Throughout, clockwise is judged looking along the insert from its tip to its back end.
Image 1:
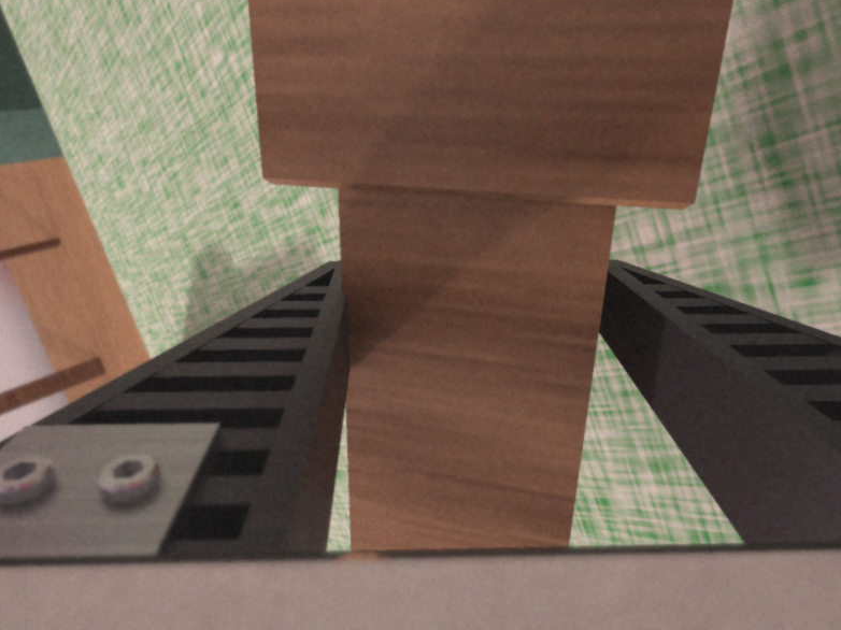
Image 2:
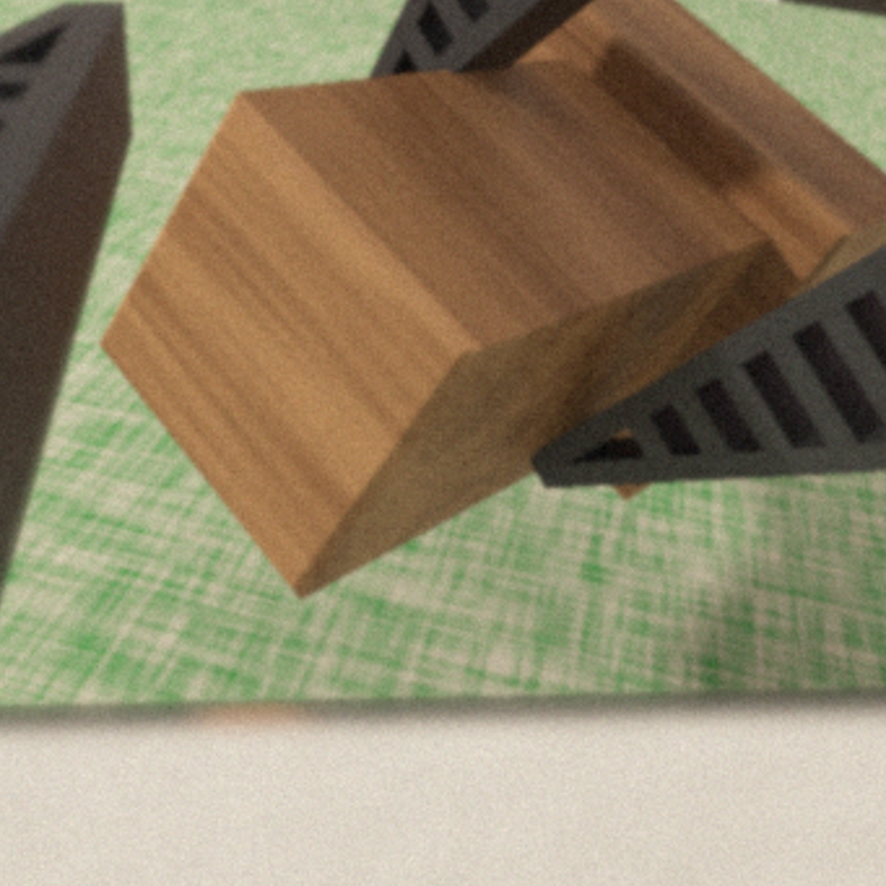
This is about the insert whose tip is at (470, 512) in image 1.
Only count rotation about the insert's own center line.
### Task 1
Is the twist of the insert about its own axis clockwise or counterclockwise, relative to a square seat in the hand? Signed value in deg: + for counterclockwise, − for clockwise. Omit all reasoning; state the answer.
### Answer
17
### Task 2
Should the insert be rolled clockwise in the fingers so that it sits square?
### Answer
yes
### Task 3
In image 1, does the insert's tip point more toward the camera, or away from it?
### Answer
away
